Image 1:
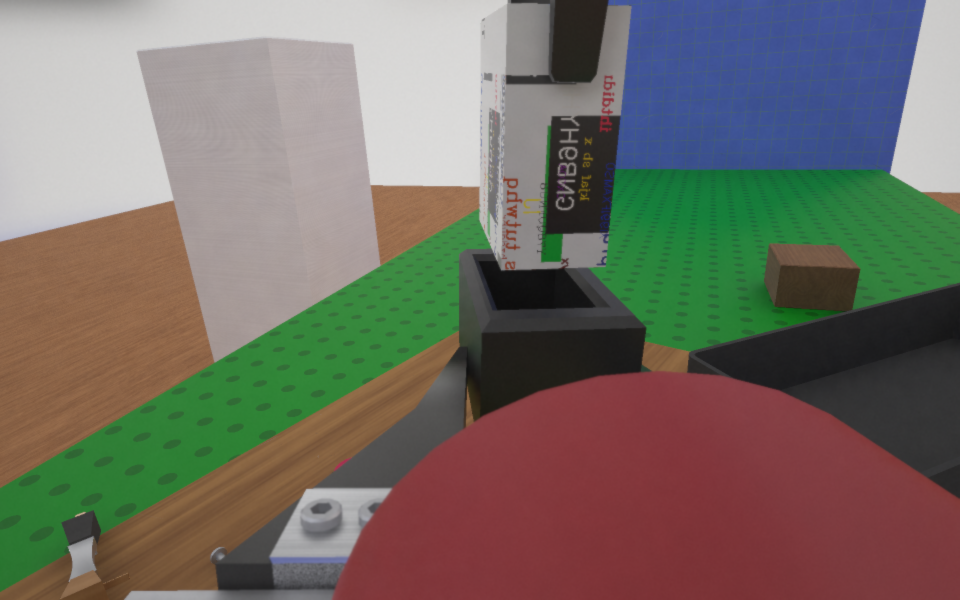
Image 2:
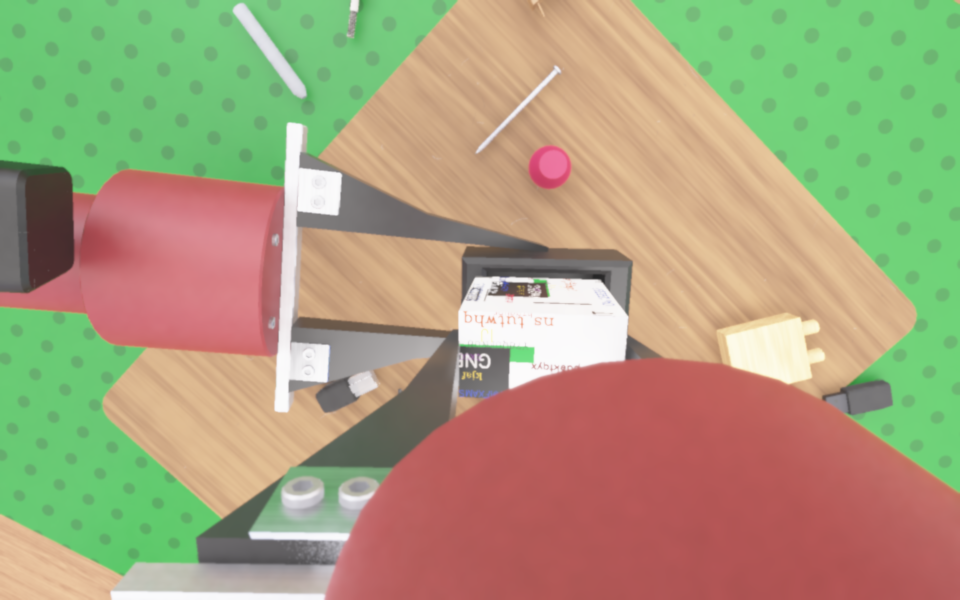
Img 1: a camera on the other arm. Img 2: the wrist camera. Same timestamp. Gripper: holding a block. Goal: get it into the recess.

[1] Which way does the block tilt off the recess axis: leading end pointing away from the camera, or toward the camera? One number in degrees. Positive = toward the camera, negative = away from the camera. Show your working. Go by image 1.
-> If it were straight, the block would be seen about 76° from end-on
It's seen about 73° from end-on
Its back end leans 76 - 73 = 3° toward the camera, so its leading end points away from the camera
Answer: -3
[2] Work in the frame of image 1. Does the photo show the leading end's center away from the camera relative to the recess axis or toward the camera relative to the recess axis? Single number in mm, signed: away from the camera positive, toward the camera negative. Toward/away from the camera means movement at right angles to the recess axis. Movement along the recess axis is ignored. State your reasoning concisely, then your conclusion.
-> Image 1: leading end at [534, 240], recess at [532, 277]
Image 2: leading end at [536, 311], recess at [544, 306]
Let g be the gap along the axis, d the offset away from image 1's camera, and s the offset to the right in image 1
s ≈ 0.2 mm
In image 1 it looks 10.5 mm out along the axis: 0.95 g + 0.31 d = 10.5
In image 2 it looks -3.8 mm across the axis (right is positive): 0.85 d - 0.53 s = -3.8
Solving: g = 12.5 mm, d = -4.3 mm
Answer: -4.3
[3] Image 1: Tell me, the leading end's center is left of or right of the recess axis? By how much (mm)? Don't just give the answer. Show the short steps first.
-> Leading end at [534, 240], recess at [532, 277]
Gap along the axis ≈ 12.4 mm
Pushed straight in, it lands at [532, 281]
Its miss has a component of 0.6 px right
Scale that way ≈ 3.35 px/mm
Offset = 0.6 / 3.35 = 0.2 mm
Answer: right, 0.2 mm
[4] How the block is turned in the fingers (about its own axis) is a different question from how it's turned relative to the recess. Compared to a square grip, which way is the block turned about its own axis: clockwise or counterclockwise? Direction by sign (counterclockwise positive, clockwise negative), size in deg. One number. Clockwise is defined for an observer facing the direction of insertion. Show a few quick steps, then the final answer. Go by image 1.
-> Across its leading end, its midline runs from [488, 241] to [579, 239]
Square in the fingers, that would run from [488, 242] to [579, 239]
So it's rolled about 0°
Answer: 0
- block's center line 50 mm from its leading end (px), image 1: [543, 50]
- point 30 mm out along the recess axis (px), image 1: [537, 176]
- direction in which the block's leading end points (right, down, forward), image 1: [-0.01, 0.92, 0.39]
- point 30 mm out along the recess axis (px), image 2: [551, 325]
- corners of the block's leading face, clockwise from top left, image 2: [475, 276], [600, 280], [595, 346], [474, 341]
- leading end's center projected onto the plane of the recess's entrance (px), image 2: [534, 304]
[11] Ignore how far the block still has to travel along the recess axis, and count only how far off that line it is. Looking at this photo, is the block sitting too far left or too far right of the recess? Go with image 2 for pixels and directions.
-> It's sitting too far left.
